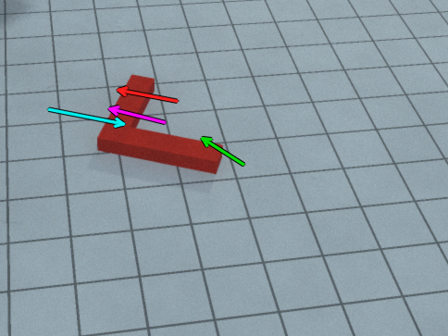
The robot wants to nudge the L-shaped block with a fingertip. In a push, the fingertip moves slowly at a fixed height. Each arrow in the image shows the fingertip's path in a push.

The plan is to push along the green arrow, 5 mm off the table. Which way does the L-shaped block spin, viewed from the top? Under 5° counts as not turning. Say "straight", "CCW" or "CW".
CCW

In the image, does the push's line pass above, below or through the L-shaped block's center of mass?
Above it

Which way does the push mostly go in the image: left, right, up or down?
left

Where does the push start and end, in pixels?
From (243, 164) to (202, 138)
